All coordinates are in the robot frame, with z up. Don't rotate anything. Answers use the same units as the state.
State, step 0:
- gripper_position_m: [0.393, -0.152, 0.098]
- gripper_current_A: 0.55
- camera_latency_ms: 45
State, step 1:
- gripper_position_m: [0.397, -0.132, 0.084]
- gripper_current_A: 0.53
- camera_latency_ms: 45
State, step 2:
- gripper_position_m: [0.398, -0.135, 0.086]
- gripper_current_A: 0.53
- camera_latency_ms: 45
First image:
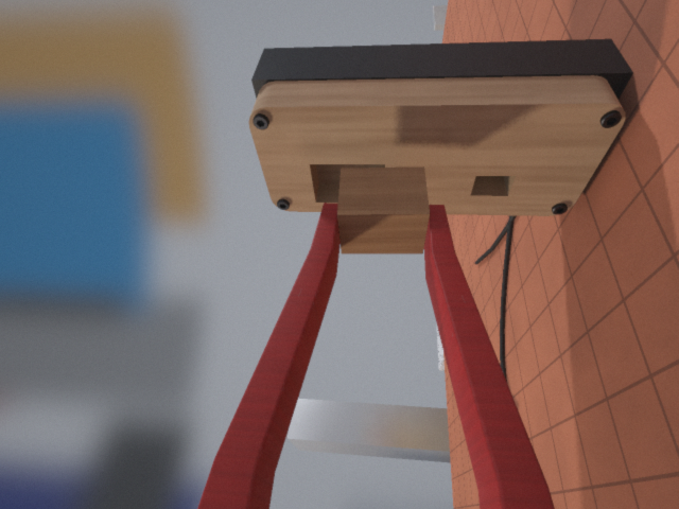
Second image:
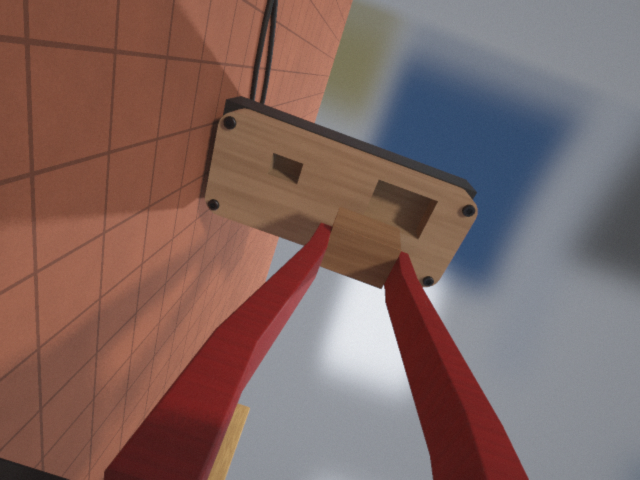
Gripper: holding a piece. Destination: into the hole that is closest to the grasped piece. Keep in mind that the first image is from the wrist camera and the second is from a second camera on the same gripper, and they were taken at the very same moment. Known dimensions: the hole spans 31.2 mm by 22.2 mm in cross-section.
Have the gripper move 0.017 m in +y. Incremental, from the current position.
[0.000, 0.017, 0.000]
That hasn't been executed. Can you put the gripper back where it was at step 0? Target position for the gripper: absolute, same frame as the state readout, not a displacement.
[0.393, -0.152, 0.098]
